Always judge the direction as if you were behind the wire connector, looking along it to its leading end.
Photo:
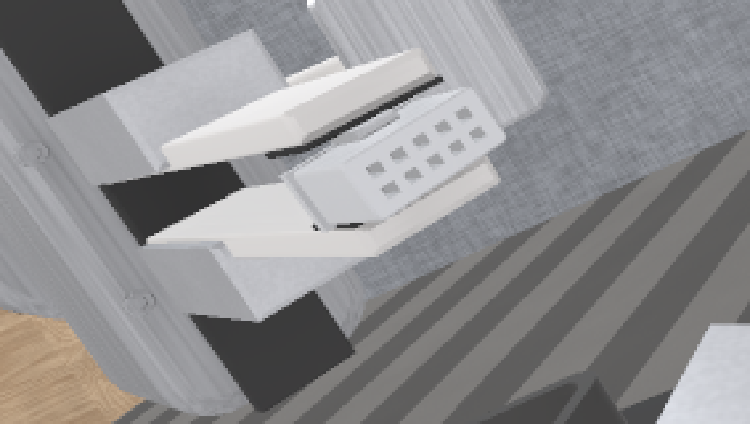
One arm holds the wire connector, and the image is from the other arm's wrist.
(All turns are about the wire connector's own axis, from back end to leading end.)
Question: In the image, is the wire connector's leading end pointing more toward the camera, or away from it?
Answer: toward
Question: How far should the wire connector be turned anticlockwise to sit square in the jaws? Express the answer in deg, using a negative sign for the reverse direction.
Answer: +3
